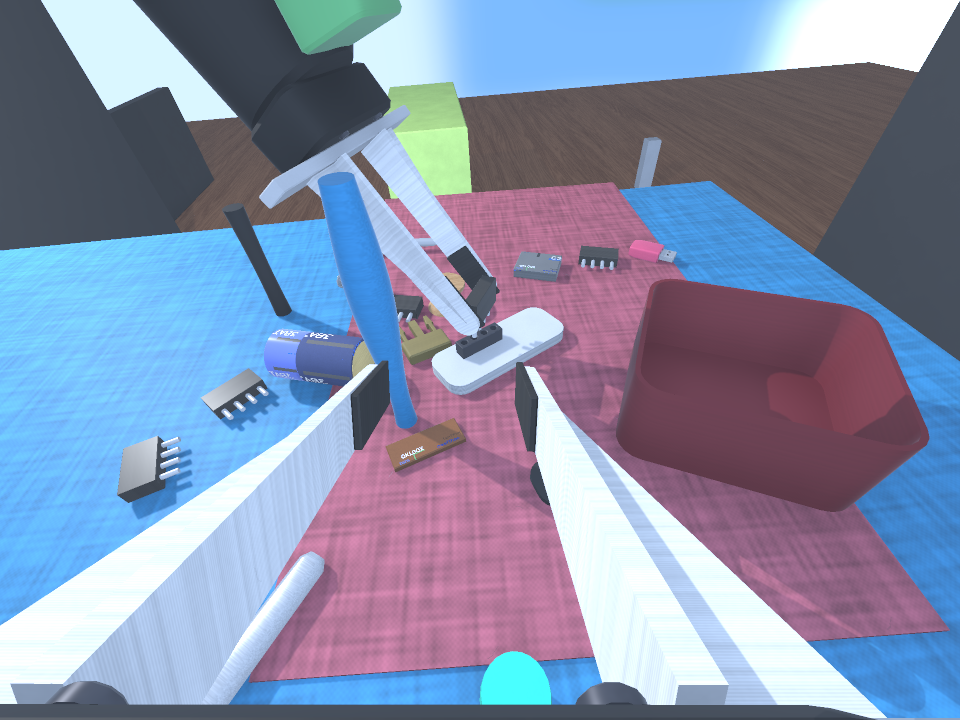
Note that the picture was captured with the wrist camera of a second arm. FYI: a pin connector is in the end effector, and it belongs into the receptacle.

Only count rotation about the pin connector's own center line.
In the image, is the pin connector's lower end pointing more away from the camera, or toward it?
away
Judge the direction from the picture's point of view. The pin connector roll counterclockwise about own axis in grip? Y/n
no
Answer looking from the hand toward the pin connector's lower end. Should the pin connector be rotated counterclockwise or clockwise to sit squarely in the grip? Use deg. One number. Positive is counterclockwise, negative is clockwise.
5
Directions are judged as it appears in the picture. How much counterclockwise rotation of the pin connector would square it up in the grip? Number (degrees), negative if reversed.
5
